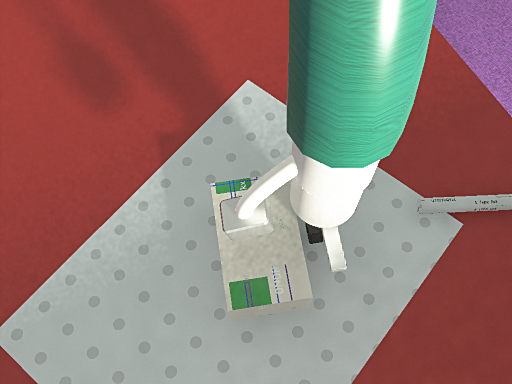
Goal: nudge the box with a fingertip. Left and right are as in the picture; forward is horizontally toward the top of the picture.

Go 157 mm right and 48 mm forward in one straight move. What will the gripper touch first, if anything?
The marker
